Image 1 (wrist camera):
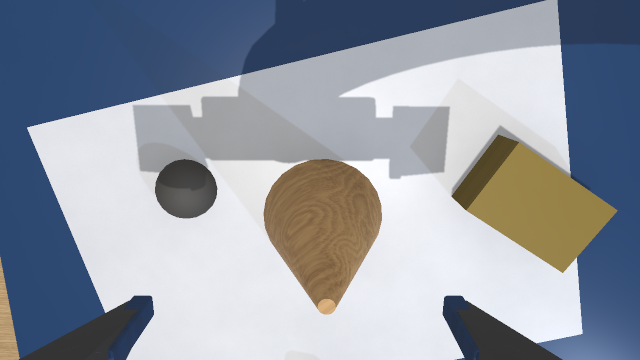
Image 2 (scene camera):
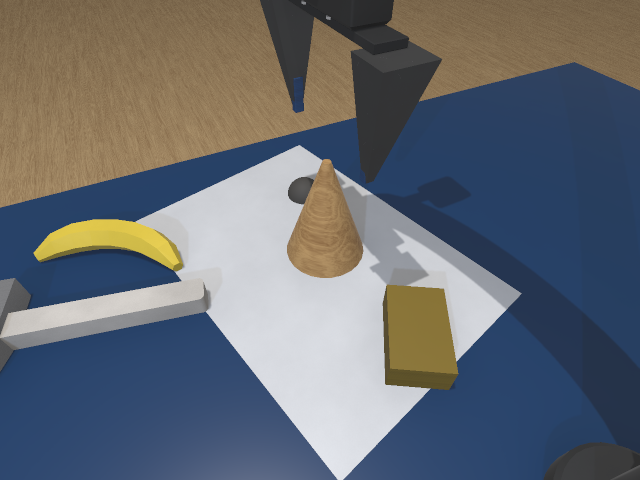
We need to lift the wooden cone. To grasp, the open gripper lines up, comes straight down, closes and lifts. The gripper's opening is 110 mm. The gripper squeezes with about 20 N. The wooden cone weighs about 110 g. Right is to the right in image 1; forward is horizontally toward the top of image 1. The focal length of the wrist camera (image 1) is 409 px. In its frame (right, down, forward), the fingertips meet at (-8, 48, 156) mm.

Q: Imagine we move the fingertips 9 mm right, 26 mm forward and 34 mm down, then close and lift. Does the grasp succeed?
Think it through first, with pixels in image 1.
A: Open fingertips: (197, 209) and (444, 210)
Their height above the table: 82 mm
Way in: clear.
Between the pads: nothing. They close 19 mm to the side of it.
Answer: No.

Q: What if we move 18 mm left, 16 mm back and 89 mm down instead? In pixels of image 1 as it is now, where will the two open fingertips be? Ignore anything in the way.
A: (183, 246) and (367, 246)

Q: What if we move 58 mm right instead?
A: (307, 304) and (594, 304)
